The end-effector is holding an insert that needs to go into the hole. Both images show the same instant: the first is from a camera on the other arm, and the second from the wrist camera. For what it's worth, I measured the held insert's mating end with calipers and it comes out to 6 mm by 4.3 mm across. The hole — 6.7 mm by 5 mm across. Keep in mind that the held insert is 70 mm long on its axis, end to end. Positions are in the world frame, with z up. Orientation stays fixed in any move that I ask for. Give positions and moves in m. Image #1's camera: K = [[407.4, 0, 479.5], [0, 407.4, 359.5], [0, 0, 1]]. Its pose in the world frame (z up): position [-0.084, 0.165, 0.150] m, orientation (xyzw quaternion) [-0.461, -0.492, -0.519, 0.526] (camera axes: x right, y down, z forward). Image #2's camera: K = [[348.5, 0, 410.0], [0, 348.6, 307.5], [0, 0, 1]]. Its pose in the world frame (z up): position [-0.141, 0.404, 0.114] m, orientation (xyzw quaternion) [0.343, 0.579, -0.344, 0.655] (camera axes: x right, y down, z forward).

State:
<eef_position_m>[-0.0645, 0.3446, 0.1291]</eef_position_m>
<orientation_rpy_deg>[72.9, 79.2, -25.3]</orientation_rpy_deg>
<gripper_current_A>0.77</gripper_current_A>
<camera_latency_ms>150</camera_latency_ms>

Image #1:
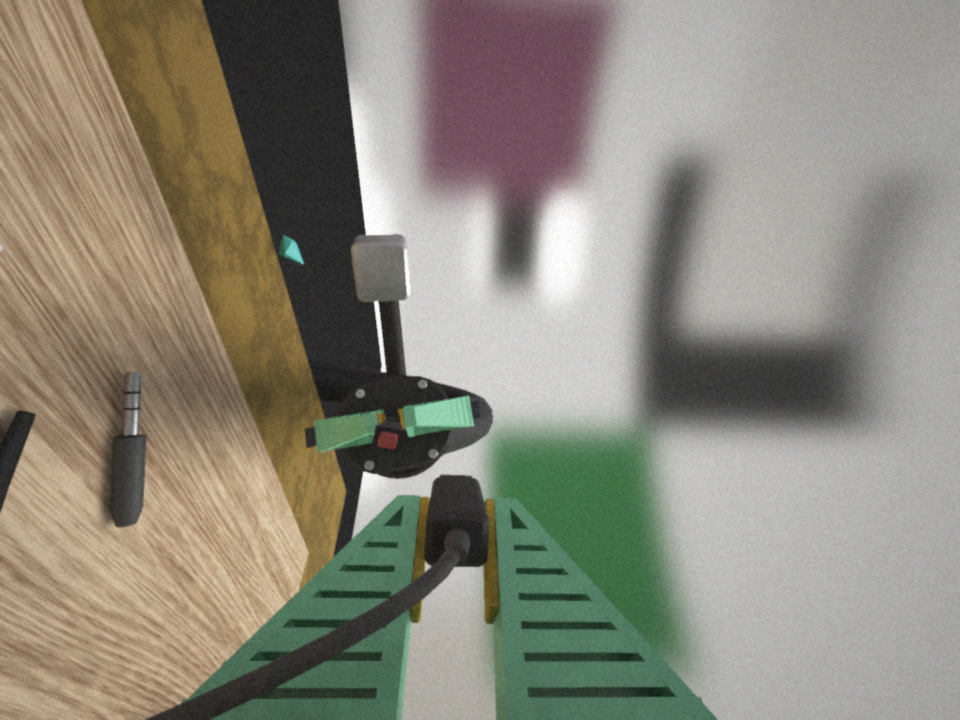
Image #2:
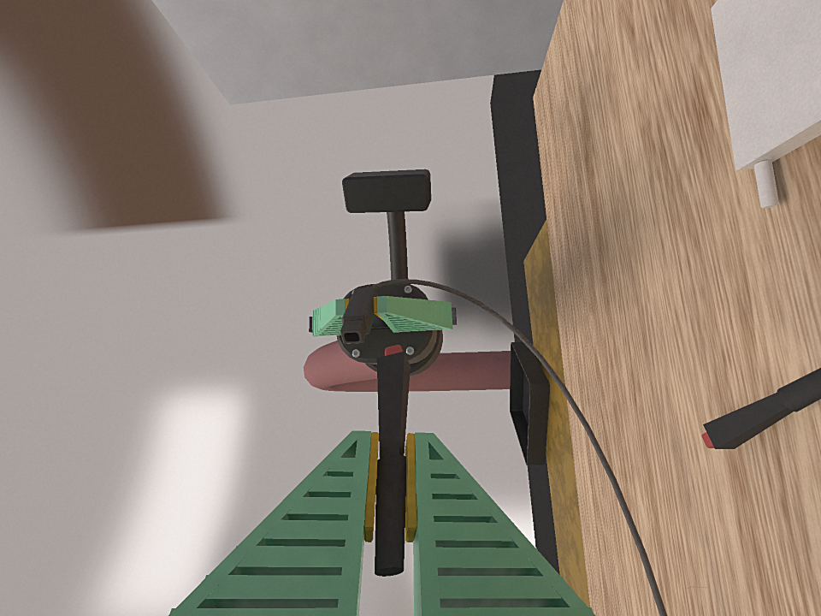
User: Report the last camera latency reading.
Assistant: 150 ms
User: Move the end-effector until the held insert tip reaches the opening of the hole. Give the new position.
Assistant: [-0.0552, 0.3226, 0.1512]
